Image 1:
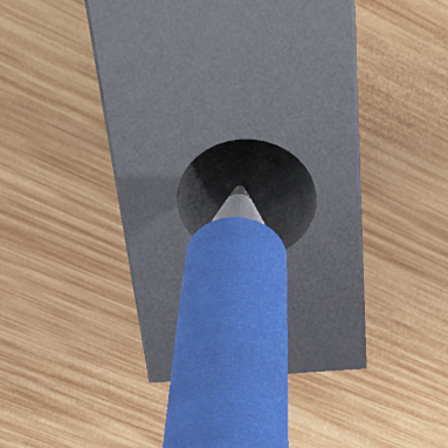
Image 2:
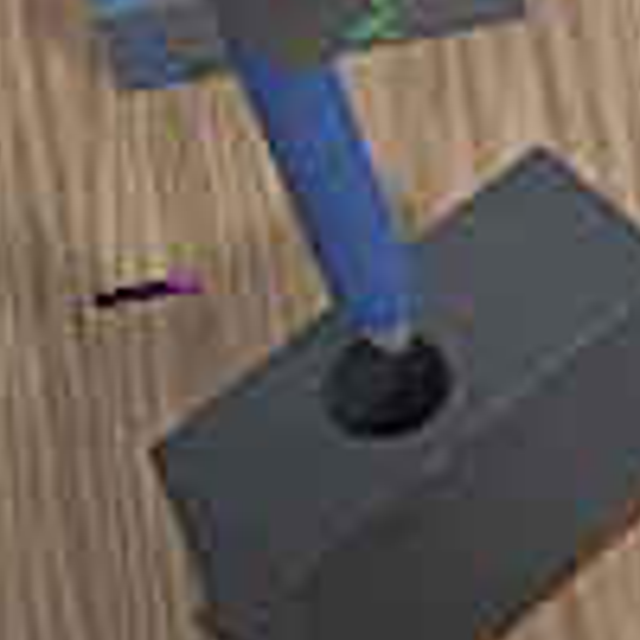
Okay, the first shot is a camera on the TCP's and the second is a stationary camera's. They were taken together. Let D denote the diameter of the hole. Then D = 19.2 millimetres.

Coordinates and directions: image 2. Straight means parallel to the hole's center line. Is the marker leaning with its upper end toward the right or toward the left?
Its upper end is leaning toward the left.

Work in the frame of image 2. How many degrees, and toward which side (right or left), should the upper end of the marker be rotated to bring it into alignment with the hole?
3° to the right

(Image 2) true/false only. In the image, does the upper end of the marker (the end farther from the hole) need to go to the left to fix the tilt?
false

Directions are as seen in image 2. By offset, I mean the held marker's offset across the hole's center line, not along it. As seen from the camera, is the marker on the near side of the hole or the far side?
far

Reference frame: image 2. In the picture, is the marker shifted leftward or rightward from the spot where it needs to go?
It's shifted rightward.
